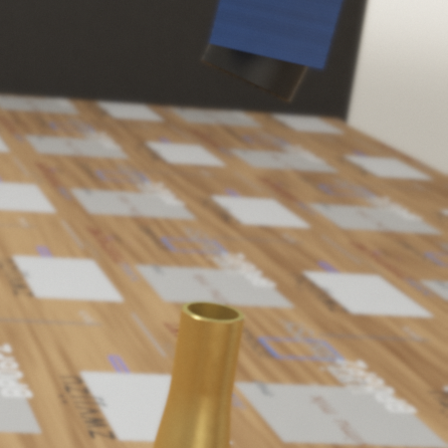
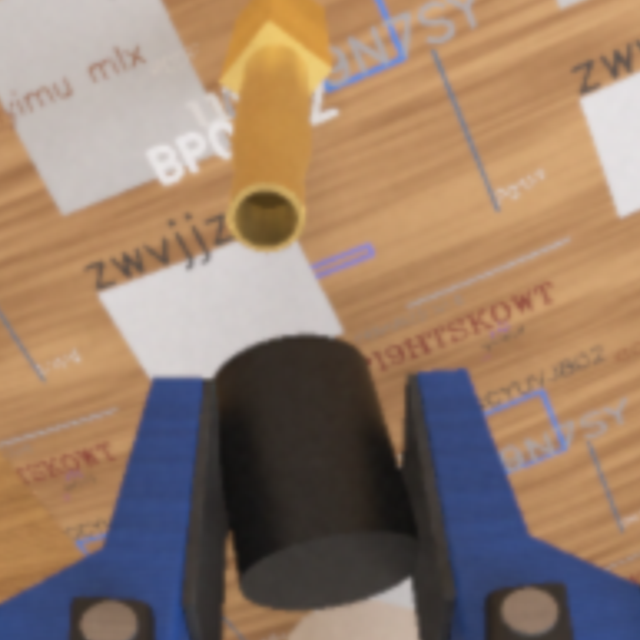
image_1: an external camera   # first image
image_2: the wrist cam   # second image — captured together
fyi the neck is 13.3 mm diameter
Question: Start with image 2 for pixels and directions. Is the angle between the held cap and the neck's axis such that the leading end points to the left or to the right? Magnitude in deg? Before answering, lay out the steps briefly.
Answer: Leading end at [289, 383]
20 mm back along its center line: [321, 524]
If it were straight, that would be at [290, 493]
The difference has a component of 33.6 px to the right
At about 9.49 px/mm, that's 33.6 / 9.49 = 3.5 mm
Its tail end leans asin(3.5 / 20) = 10° that way, so its leading end points to the left
So: left, 10°
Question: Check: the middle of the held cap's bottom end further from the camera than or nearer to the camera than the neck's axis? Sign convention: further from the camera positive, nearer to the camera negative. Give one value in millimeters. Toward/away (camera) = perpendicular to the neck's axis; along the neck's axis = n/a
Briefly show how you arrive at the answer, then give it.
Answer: Image 2: leading end at [289, 383], neck at [266, 219]
Image 1: leading end at [244, 81], neck at [213, 311]
Let g be the gap along the axis, d the offset away from image 2's camera, and s the offset to the right in image 2
s ≈ 4.0 mm
In image 2 it looks 20.1 mm out along the axis: 0.44 g + 0.9 d - 0.03 s = 20.1
In image 1 it looks 47.2 mm out along the axis: 0.95 g - 0.03 d + 0.3 s = 47.2
Solving: g = 48.4 mm, d = -1.2 mm
So: -1.2
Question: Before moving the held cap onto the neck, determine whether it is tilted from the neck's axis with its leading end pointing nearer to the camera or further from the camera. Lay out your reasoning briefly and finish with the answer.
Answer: Leading end at [289, 383]
20 mm back along its center line: [321, 524]
If it were straight, that would be at [290, 493]
The difference has a component of 38.0 px further from the camera
At about 6.49 px/mm, that's 38.0 / 6.49 = 5.9 mm
Its tail end leans asin(5.9 / 20) = 17° that way, so its leading end points nearer to the camera
So: nearer
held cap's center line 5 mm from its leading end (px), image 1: [256, 59]
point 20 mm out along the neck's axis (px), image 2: [262, 277]
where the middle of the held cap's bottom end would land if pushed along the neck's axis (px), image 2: [290, 214]
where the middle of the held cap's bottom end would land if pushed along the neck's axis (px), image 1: [210, 304]
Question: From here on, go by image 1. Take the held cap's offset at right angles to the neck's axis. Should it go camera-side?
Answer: Yes.
